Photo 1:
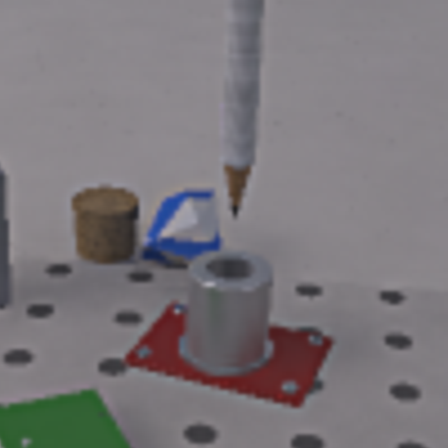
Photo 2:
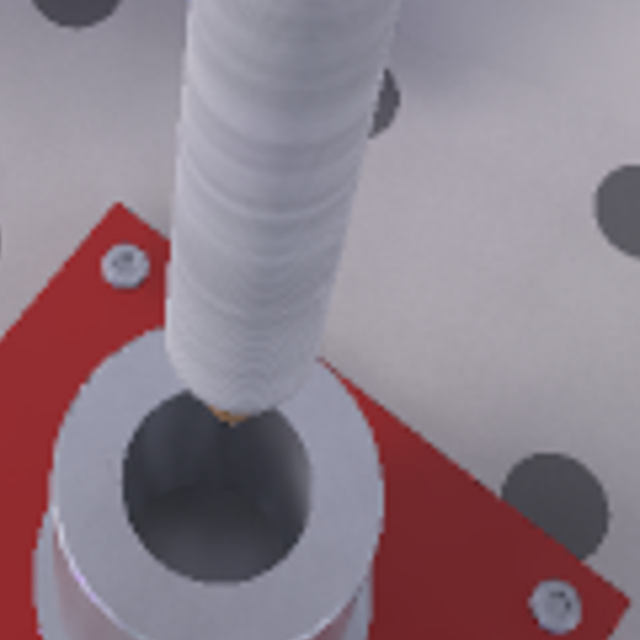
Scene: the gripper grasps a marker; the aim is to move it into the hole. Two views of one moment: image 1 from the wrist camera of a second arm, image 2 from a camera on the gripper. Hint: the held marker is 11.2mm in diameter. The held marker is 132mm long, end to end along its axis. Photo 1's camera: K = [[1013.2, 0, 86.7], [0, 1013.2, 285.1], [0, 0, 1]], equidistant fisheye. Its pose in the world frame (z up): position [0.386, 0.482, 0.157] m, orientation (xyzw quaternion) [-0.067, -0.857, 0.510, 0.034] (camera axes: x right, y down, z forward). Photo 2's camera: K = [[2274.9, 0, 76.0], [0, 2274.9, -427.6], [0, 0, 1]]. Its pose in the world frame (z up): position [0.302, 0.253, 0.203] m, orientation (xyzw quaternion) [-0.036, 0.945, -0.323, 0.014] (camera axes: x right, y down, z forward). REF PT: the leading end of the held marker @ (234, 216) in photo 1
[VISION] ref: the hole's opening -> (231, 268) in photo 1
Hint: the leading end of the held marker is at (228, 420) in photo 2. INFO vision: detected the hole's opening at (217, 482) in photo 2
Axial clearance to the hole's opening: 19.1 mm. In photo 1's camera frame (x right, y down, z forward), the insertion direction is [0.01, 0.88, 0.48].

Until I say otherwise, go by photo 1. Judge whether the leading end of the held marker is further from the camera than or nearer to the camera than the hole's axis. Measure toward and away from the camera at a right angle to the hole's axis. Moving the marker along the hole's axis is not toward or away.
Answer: nearer
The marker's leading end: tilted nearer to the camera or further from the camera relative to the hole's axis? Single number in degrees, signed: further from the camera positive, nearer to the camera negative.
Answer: 0.0
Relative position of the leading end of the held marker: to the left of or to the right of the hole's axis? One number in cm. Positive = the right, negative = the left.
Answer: 0.0
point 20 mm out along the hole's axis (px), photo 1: (234, 213)
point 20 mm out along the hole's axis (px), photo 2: (228, 407)
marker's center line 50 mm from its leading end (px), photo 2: (268, 162)
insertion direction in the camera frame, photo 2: [0.00, 0.61, 0.79]
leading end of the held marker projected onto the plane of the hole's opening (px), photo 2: (217, 491)
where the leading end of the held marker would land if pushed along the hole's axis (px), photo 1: (231, 269)
